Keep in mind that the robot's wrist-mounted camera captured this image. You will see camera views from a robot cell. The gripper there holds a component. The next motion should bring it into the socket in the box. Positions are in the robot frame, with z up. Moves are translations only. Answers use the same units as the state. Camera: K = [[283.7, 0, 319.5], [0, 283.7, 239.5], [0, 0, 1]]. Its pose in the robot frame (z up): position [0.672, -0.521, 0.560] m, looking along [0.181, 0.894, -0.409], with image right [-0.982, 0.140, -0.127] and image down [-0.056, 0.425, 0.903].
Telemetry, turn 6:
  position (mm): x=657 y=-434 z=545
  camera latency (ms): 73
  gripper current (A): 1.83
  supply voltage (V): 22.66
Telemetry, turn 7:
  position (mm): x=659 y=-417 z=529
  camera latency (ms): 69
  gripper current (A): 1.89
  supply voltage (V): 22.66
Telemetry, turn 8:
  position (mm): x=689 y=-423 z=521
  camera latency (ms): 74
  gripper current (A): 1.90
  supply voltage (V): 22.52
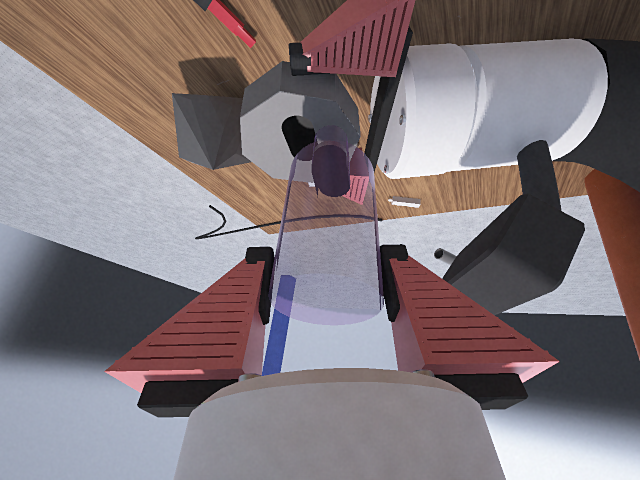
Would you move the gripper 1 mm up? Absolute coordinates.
x=689 y=-423 z=522

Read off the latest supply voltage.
22.52 V
